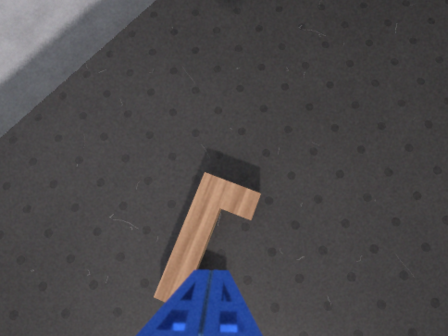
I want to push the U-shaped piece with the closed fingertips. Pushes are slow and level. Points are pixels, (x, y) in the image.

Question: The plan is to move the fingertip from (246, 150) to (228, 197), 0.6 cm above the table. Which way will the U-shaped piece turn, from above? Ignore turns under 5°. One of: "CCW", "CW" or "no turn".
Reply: no turn
